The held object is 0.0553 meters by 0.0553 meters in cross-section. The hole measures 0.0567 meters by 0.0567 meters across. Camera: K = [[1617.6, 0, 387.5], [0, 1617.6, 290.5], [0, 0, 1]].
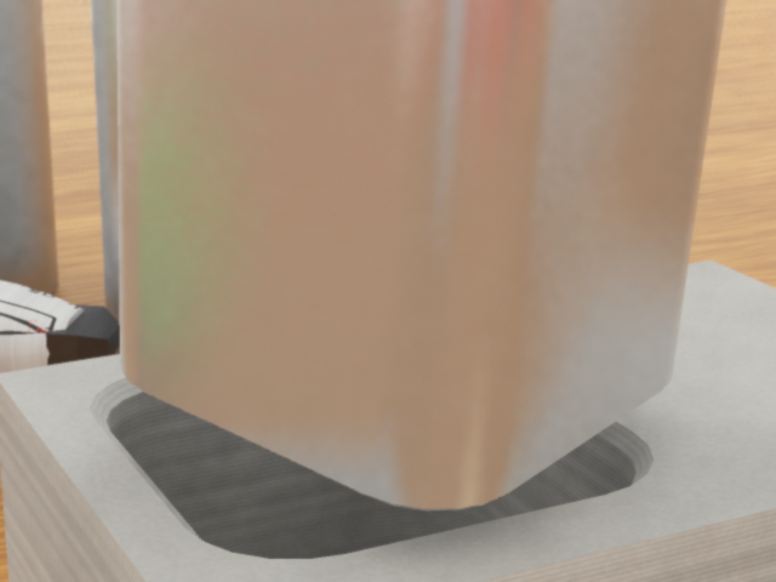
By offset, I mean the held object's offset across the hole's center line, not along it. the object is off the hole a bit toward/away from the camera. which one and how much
toward, 4 mm
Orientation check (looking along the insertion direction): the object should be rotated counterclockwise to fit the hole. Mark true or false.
False
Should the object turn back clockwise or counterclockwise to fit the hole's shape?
clockwise
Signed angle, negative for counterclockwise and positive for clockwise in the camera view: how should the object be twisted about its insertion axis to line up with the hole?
25°
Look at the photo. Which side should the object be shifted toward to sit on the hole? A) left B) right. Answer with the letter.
A
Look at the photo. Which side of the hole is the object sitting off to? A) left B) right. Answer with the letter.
B
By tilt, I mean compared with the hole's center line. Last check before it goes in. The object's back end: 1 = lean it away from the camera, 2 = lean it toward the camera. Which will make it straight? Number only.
1
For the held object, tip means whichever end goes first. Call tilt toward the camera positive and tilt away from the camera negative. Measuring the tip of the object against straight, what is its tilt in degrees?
-5°
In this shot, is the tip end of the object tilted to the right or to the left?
It's tilted to the left.
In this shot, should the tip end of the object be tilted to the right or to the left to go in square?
It should be tilted to the right.
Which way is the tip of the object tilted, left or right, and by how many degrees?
Left, 3 degrees
